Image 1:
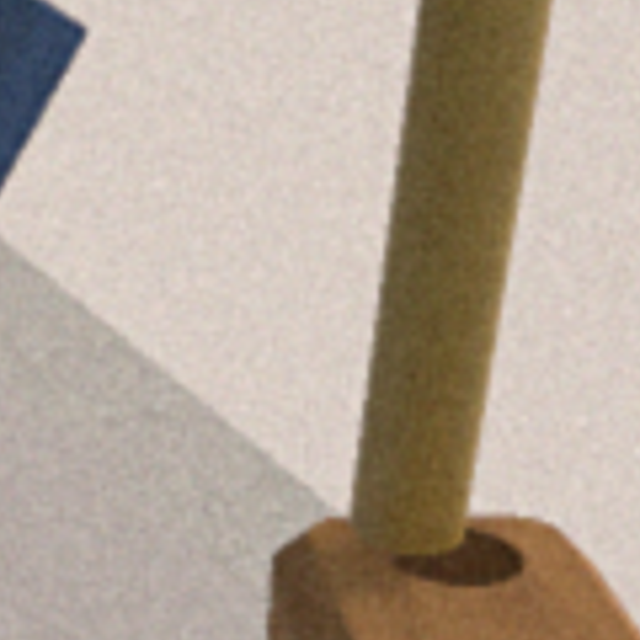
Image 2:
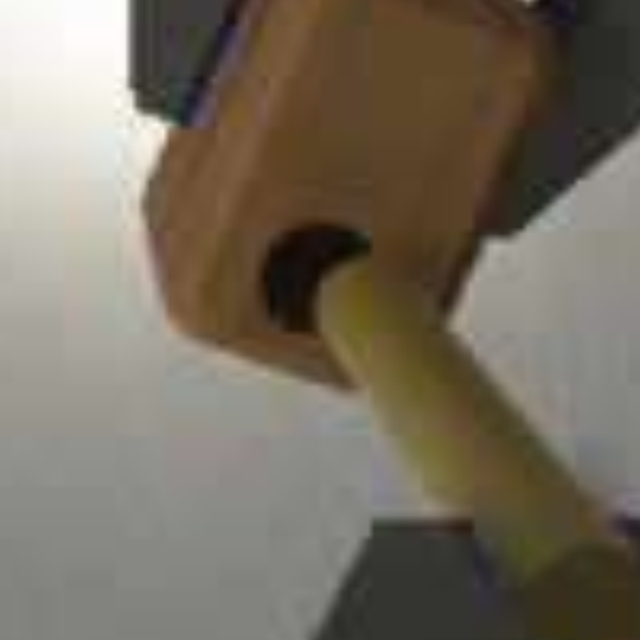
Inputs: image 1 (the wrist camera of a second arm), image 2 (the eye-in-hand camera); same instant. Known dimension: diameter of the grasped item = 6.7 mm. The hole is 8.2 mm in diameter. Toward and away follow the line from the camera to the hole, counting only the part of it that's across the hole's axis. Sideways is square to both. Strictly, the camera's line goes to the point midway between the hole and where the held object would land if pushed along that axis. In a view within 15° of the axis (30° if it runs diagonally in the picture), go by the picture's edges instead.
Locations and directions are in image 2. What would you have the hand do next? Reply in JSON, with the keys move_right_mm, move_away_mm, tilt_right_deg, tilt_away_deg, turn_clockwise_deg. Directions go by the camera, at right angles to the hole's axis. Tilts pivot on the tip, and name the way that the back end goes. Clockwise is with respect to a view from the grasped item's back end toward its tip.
{"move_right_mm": -2.1, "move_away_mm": -2.1, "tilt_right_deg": -4, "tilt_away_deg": 6, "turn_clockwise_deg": 0}
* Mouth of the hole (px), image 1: (453, 555)
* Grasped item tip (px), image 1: (405, 524)
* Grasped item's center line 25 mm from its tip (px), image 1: (467, 116)
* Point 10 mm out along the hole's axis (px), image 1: (470, 395)
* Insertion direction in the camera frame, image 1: [-0.02, 0.94, 0.35]
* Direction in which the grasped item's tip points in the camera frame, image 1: [-0.05, 0.89, 0.46]
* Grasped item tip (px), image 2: (365, 306)
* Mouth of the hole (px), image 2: (319, 280)
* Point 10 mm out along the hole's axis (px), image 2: (344, 340)
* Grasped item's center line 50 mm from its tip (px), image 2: (587, 606)
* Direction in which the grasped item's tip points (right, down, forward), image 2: [-0.08, -0.20, 0.98]
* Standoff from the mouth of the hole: 2 mm
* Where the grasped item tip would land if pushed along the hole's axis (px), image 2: (360, 295)
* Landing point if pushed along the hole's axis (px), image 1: (403, 555)
